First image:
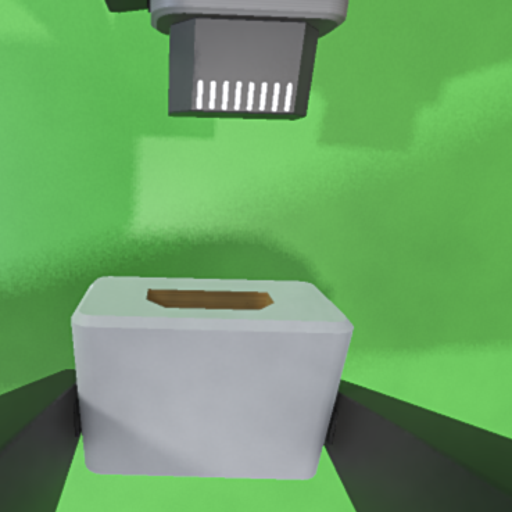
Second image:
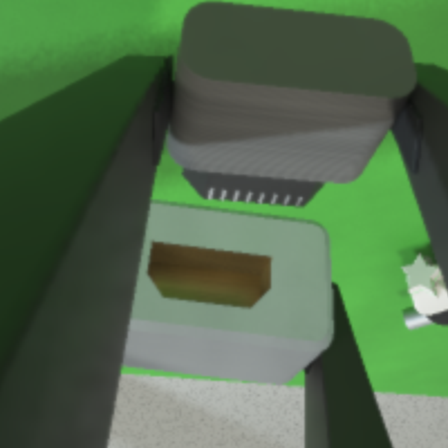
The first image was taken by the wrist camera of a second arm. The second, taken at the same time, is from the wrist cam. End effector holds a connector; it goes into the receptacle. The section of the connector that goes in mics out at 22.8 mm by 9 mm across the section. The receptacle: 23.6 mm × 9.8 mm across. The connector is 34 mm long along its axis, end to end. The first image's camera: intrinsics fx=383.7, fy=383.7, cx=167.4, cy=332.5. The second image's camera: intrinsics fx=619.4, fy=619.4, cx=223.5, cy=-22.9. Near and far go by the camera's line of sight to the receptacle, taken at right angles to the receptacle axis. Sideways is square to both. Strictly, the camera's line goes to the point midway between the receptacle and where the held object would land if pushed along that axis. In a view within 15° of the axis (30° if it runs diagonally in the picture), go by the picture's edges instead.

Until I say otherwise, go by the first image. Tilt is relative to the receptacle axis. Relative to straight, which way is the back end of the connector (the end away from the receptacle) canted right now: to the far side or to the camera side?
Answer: Far side
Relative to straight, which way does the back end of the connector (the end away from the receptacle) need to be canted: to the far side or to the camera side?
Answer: Camera side
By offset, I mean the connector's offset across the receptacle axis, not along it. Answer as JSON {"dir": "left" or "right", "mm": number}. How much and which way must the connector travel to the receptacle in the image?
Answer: {"dir": "left", "mm": 2.1}
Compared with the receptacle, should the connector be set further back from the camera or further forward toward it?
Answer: Further forward
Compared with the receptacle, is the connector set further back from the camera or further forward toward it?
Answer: Further back
